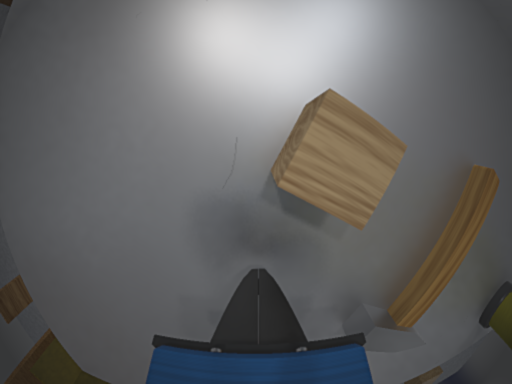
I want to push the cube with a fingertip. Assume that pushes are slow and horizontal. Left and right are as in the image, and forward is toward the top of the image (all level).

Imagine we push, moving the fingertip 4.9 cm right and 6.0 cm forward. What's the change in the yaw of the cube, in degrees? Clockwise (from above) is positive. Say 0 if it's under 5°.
-41

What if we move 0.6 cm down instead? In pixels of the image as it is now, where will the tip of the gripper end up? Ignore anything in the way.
(258, 265)

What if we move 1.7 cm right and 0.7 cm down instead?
(286, 264)
